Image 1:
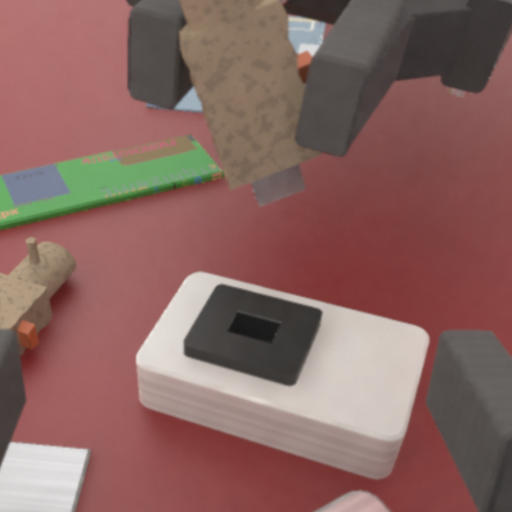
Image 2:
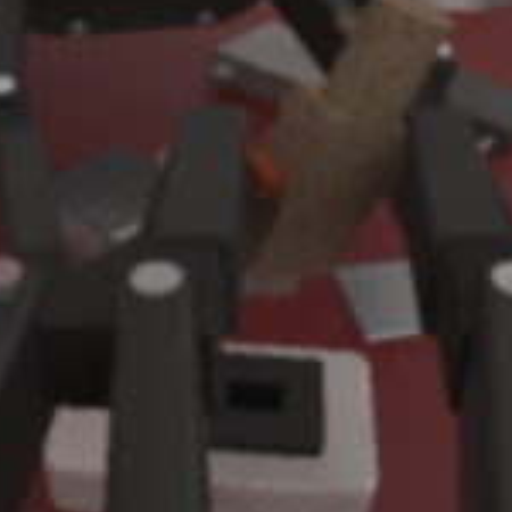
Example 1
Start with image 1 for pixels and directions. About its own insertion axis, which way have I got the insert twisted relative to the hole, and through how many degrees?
Counterclockwise, through 30 degrees.

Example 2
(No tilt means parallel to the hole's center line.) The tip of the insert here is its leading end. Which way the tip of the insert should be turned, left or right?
It should be turned to the left.

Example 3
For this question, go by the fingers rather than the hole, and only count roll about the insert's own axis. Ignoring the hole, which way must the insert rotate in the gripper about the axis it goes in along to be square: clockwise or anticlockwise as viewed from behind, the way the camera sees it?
clockwise

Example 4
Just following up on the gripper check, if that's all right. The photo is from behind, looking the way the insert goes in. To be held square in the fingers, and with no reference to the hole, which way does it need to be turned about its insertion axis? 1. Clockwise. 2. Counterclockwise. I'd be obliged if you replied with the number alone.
1

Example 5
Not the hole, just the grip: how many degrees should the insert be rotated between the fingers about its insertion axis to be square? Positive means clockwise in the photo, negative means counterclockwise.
30°

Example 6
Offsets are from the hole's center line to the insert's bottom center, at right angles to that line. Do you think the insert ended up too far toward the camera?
No

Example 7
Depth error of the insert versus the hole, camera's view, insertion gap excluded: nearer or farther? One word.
farther

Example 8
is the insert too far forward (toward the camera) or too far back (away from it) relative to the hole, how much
too far back, 4.1 mm

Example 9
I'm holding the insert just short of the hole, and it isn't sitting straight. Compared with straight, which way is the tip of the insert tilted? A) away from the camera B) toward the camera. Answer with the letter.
B

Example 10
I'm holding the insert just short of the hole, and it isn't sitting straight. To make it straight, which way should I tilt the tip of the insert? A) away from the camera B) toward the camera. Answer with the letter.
A

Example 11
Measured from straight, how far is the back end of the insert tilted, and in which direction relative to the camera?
2°, away from the camera

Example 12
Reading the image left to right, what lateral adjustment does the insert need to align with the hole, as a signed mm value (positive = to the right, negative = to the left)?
-2.2 mm

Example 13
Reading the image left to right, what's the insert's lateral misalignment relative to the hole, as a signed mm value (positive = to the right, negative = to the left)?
+2.2 mm

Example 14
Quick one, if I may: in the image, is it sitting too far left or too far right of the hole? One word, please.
right
